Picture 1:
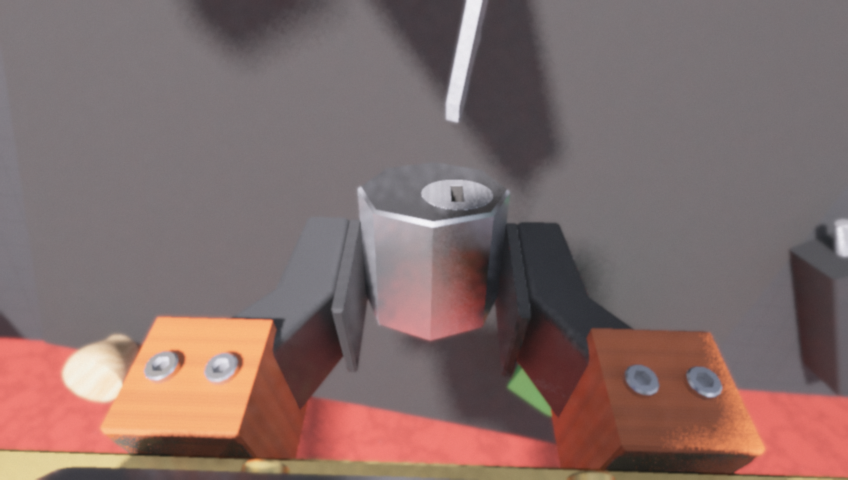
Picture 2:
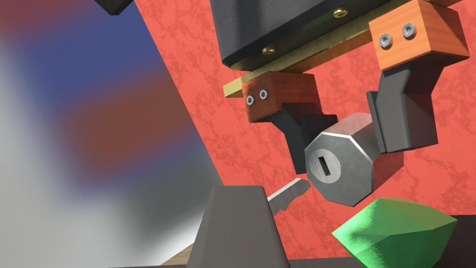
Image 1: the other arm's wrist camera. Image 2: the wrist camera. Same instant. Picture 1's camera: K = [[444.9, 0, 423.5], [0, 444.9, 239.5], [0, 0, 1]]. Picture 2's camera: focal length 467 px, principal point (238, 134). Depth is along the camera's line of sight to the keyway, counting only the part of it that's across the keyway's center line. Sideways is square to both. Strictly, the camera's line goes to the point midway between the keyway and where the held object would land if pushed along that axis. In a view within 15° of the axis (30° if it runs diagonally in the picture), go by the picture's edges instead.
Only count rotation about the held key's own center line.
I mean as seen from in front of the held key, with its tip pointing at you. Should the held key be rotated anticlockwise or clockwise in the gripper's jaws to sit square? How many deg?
25 degrees anticlockwise
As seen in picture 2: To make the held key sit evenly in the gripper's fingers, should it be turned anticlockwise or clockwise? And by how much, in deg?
25 degrees clockwise
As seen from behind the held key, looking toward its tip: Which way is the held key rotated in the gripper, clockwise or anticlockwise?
anticlockwise
